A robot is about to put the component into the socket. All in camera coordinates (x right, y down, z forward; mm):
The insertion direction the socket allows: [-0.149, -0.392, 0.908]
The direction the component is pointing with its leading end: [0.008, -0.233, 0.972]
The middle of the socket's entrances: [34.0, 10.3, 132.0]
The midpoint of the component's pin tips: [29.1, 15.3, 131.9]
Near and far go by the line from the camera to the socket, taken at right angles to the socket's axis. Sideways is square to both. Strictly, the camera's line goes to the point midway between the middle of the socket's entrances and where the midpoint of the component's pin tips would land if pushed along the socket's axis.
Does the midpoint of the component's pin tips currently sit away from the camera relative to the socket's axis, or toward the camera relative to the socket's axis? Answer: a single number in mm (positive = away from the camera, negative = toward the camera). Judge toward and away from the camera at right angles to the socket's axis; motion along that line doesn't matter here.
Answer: 0
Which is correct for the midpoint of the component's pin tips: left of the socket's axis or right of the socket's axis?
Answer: Left
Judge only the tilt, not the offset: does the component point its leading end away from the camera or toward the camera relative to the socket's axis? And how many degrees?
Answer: 13 deg away
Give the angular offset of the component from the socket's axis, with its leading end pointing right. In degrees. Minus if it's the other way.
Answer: 1
